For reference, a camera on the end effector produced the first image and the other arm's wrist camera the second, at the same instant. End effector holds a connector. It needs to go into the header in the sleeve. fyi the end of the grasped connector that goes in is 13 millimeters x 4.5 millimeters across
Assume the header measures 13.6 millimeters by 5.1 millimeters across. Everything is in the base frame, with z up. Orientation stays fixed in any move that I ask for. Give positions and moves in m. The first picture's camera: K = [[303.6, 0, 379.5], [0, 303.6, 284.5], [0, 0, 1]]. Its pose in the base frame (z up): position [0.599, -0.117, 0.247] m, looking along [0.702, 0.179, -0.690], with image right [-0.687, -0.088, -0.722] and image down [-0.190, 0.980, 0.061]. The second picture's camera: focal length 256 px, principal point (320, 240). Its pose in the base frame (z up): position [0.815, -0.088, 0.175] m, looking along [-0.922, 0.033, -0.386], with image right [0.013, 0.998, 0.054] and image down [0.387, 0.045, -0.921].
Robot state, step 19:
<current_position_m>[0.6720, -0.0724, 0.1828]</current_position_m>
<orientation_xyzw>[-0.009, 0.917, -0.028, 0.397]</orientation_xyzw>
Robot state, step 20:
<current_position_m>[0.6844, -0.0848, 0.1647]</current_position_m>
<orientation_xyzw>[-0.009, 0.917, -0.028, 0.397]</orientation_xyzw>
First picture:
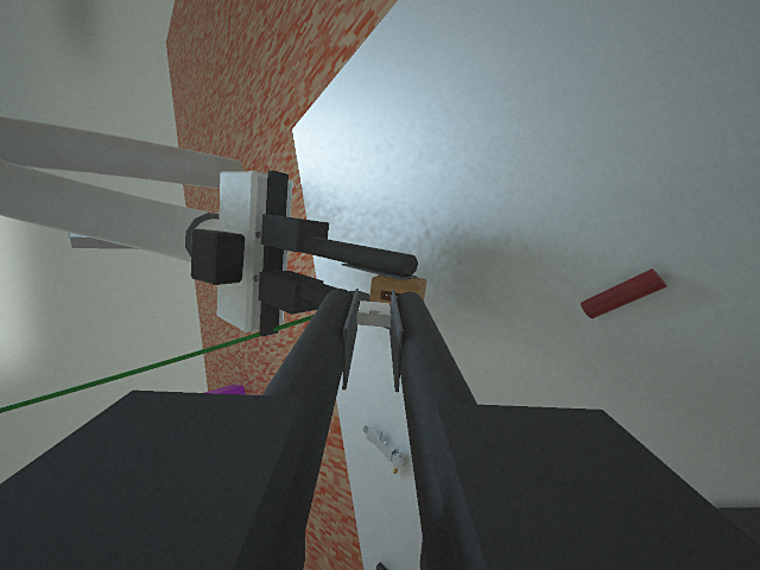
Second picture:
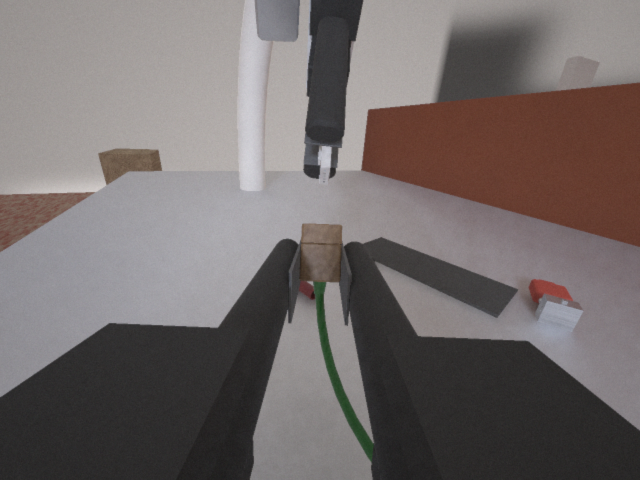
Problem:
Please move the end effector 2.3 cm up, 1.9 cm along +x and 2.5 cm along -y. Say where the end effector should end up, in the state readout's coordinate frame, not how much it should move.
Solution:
[0.7034, -0.1098, 0.1877]
